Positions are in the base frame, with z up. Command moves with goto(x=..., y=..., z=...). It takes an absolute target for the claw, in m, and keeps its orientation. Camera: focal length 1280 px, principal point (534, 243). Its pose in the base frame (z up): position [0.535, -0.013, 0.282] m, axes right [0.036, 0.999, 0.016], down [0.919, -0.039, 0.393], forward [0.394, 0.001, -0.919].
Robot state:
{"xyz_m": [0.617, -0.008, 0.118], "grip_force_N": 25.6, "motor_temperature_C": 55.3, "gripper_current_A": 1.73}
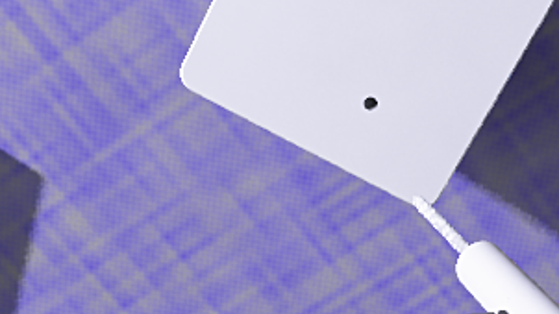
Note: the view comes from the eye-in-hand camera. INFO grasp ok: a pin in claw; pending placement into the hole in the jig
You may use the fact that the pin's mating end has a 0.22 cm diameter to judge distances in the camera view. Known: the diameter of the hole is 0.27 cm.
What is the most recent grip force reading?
25.6 N
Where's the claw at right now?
[0.617, -0.008, 0.118]
